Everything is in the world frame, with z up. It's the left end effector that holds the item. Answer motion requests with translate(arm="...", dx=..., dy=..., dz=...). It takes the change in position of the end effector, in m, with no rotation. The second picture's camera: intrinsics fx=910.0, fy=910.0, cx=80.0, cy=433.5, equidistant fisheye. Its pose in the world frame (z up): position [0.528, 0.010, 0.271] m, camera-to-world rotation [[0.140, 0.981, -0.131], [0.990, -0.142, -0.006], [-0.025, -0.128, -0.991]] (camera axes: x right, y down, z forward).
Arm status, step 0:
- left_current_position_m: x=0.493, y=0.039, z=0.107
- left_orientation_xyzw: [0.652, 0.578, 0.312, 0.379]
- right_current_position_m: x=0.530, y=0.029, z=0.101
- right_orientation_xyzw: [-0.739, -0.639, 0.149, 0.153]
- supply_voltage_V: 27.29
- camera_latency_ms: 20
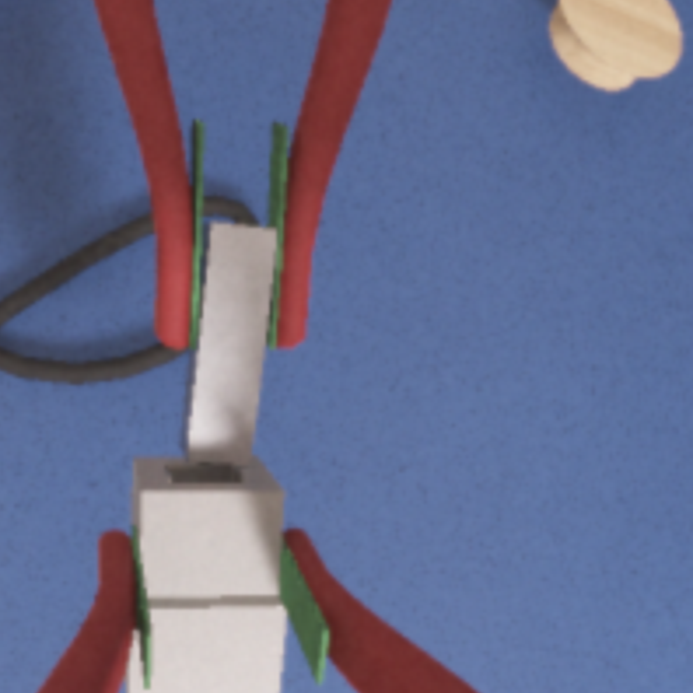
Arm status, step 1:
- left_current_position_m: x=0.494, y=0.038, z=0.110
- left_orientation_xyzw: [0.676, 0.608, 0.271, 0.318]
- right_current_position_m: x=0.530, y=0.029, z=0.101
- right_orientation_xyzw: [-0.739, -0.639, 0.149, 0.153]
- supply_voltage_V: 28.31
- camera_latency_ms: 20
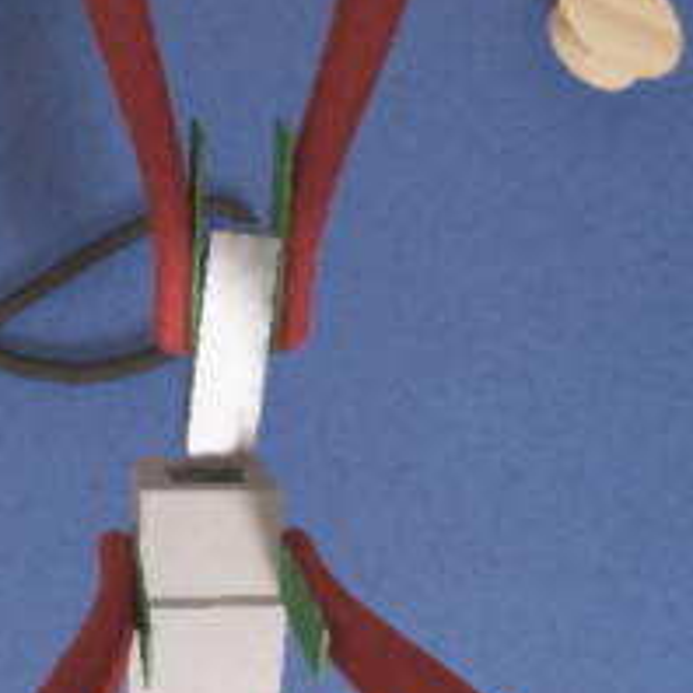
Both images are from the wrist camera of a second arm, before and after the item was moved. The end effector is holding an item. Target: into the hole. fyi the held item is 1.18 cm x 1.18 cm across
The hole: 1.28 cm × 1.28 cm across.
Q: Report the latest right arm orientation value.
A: [-0.739, -0.639, 0.149, 0.153]

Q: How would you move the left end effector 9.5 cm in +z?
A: translate(arm="left", dx=0.000, dy=0.000, dz=0.095)
